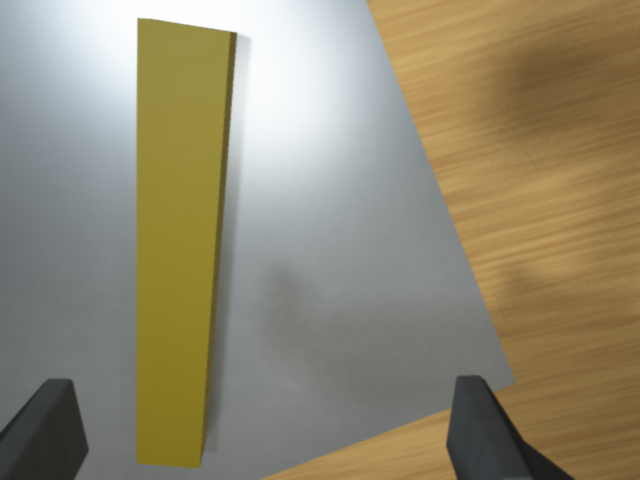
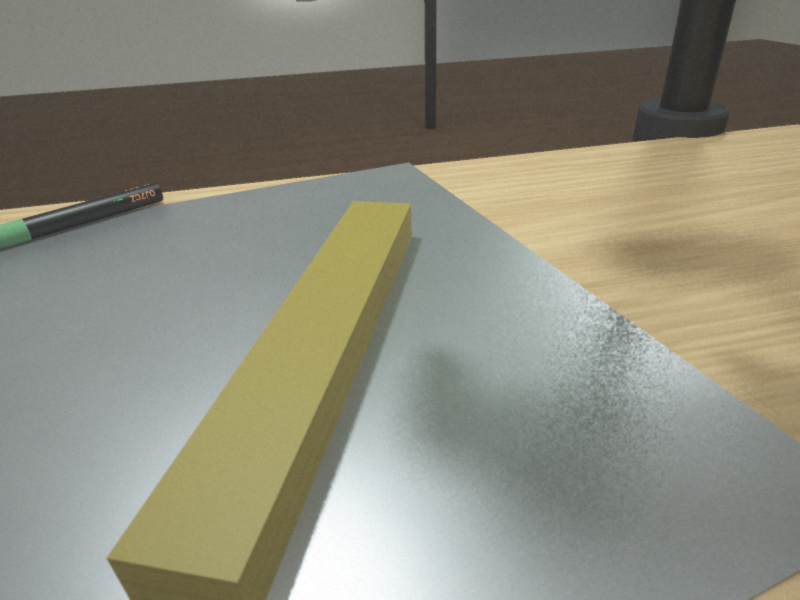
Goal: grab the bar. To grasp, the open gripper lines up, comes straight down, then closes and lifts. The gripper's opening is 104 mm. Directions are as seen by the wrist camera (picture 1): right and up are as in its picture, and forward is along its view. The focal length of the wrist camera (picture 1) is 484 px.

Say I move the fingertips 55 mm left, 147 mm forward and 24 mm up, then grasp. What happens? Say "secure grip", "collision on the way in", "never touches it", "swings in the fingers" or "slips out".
secure grip

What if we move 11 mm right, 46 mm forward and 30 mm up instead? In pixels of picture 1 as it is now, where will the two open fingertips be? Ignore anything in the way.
[172, 291] and [446, 290]

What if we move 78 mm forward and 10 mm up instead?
[168, 329] and [403, 328]

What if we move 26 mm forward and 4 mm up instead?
[120, 373] and [429, 371]

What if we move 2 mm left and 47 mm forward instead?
[139, 370] and [413, 368]

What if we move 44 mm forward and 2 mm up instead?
[139, 366] and [419, 364]

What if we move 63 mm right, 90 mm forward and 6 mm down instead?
[312, 358] and [532, 356]

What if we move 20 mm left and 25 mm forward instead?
[56, 388] and [370, 386]
